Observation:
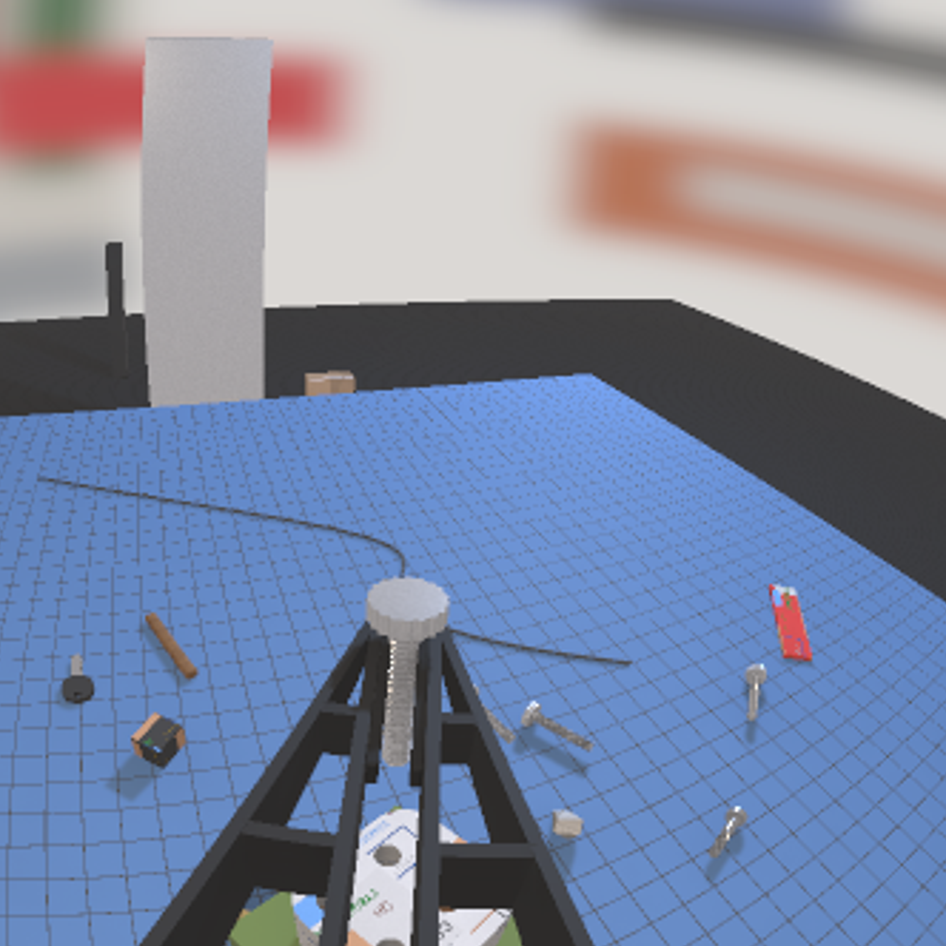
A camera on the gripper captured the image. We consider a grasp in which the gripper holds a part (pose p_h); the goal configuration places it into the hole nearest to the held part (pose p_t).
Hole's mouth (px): (387, 855)
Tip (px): (396, 757)
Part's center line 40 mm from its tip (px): (407, 603)
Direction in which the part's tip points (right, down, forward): [-0.07, 0.97, 0.22]
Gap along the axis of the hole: 0.0403 m
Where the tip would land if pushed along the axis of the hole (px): (388, 846)
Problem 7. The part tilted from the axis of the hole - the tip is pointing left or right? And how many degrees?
Right, 0.5°
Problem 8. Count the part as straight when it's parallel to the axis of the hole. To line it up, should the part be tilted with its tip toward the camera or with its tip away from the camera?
Tilt it 6.5° with its tip away from the camera.
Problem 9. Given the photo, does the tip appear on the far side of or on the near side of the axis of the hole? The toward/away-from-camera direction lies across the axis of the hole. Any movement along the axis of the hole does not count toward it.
Far side
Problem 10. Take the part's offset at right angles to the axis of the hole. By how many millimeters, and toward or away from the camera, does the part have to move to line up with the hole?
2.8 mm toward the camera.
